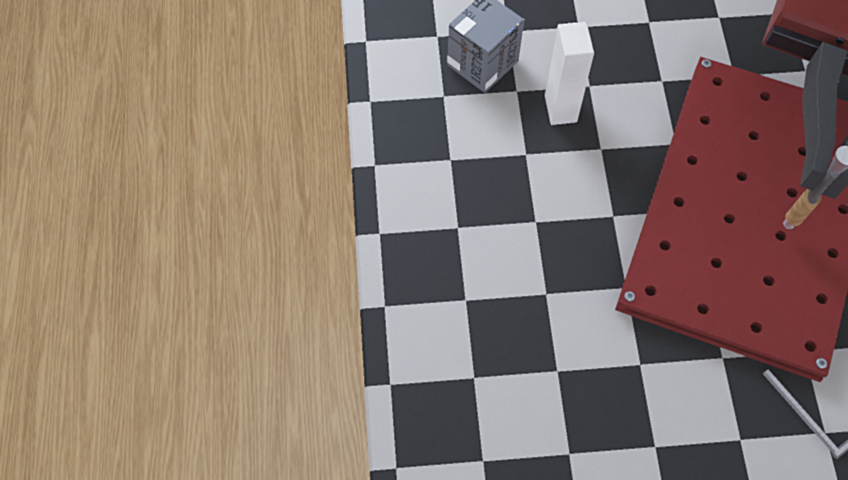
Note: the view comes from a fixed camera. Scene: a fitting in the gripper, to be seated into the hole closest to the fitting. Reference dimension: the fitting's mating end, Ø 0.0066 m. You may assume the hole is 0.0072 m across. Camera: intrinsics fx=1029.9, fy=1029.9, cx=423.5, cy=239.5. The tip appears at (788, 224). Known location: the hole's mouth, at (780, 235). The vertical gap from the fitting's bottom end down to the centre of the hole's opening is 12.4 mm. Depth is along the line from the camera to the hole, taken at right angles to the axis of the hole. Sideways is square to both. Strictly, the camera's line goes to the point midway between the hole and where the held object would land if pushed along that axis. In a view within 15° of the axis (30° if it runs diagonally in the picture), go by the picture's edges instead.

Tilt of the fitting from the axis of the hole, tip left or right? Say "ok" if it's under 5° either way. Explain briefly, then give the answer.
Tip at (788, 224)
50 mm back along its center line: (820, 187)
If it were straight, that would be at (815, 186)
The difference has a component of 4.1 px right
At about 1.78 px/mm, that's 4.1 / 1.78 = 2.3 mm
Its top leans asin(2.3 / 50) = 3° that way, so its tip points left
Answer: ok
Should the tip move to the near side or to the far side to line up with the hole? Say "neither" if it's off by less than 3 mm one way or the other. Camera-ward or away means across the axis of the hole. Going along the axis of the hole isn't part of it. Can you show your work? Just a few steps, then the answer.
Tip at (788, 224), hole at (780, 235)
Gap along the axis ≈ 12.4 mm
Pushed straight in, it lands at (782, 233)
Its miss has a component of 2.8 px to the far side
Scale that way ≈ 1.35 px/mm
Offset = 2.8 / 1.35 = 2.1 mm
Answer: neither
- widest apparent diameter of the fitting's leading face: 11 px
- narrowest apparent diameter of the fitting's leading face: 9 px
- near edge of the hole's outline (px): (778, 239)
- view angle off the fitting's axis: 34°
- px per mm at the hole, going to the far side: 1.4
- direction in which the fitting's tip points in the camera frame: [-0.05, 0.43, 0.90]
